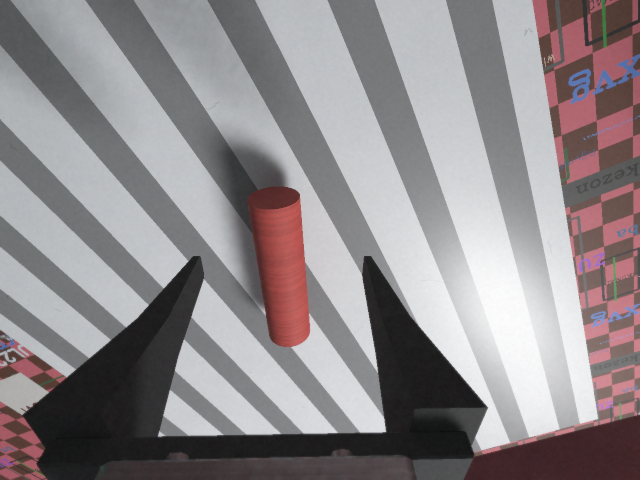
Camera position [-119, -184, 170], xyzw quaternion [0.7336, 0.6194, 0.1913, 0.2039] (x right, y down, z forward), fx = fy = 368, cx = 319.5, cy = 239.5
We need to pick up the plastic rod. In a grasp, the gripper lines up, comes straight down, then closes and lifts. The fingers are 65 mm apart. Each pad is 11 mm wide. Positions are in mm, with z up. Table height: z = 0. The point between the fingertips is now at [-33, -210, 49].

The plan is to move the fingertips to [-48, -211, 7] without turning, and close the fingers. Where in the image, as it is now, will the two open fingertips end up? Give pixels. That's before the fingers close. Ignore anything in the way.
[210, 189] and [345, 189]

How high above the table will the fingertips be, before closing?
7 mm

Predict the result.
It's held firmly, and lifts cleanly.

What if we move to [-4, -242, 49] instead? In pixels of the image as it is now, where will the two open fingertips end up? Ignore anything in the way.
[155, 326] and [300, 325]
